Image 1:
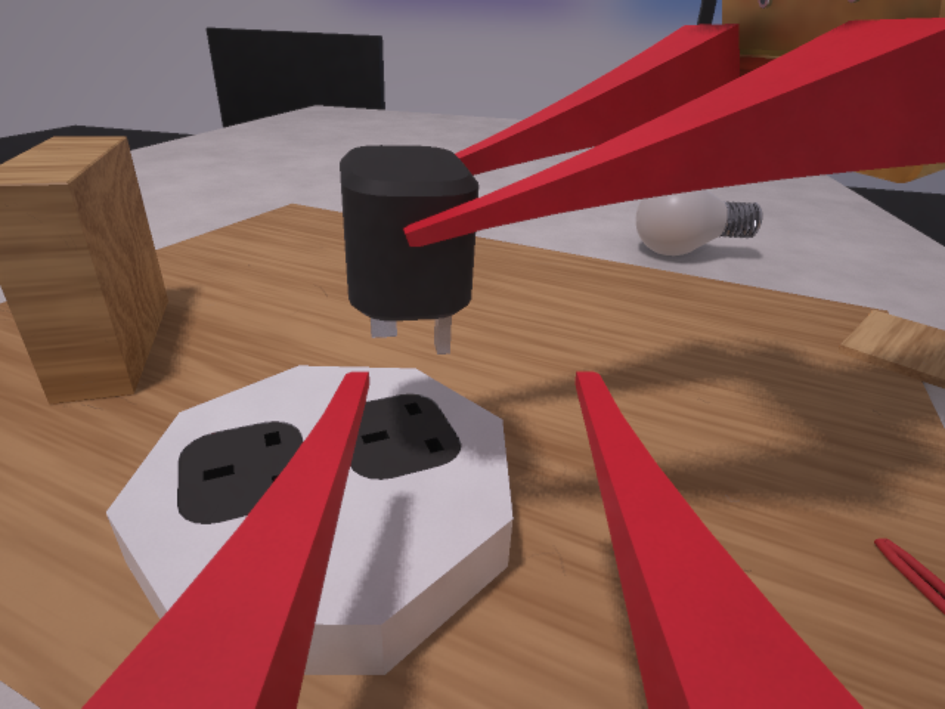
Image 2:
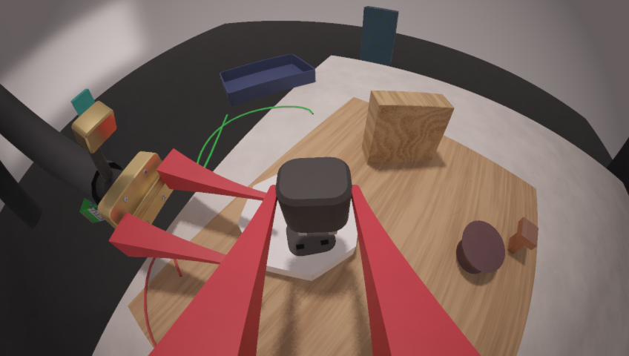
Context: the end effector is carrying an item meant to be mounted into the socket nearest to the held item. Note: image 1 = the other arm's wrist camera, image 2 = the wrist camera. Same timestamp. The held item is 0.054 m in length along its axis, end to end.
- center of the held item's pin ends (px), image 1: (407,333)
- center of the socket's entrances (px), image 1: (396,432)
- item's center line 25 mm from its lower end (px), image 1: (407,261)
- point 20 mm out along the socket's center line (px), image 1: (395,383)
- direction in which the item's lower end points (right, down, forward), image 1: [-0.06, 0.84, 0.54]
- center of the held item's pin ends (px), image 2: (317,221)
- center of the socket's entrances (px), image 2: (310,235)
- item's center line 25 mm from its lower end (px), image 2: (316,204)
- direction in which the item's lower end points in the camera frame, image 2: [0.06, 0.63, 0.77]
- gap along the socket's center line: 34.3 mm
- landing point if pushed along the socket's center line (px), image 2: (317,240)
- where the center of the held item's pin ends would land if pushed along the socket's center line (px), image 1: (409,419)
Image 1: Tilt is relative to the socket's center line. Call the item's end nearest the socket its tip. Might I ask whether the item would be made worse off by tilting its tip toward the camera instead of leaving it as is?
No
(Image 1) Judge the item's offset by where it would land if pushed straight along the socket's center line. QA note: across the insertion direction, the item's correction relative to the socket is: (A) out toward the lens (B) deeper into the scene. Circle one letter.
A
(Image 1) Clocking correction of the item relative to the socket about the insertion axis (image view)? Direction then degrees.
CCW 11 deg
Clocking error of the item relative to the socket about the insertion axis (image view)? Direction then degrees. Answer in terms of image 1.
CW 11 deg
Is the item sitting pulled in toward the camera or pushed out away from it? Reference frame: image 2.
Pulled in toward the camera, 5.2 mm.
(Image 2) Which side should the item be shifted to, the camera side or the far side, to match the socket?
The far side, 5.2 mm.
